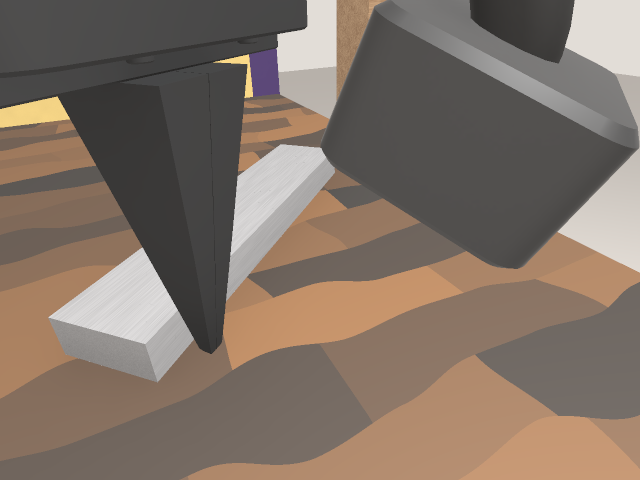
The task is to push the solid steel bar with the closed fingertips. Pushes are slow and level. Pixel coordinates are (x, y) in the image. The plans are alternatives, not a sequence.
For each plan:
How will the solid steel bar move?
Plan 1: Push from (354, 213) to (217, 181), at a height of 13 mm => It slides, and turns counterclockwise by about 35° (seen from above).
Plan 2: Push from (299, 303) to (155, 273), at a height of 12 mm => It slides, and turns clockwise by about 15° (seen from above).
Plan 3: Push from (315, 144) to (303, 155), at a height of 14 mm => It slides along with almost no turn.
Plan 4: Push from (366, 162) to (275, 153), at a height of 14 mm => It slides, and turns counterclockwise by about 20° (seen from above).
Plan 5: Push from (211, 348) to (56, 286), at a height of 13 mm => It slides, and turns clockwise by about 30° (seen from above).
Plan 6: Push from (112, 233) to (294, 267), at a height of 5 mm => It slides, and turns counterclockwise by about 35° (seen from above).
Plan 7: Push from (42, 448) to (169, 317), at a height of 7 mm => It slides along with almost no turn.
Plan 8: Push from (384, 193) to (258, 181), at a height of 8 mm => It slides, and turns counterclockwise by about 20° (seen from above).
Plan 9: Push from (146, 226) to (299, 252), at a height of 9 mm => It slides, and turns counterclockwise by about 35° (seen from above).
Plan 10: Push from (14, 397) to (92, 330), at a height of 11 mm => It slides along with almost no turn.
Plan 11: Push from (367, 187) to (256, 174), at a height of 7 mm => It slides, and turns counterclockwise by about 25° (seen from above).
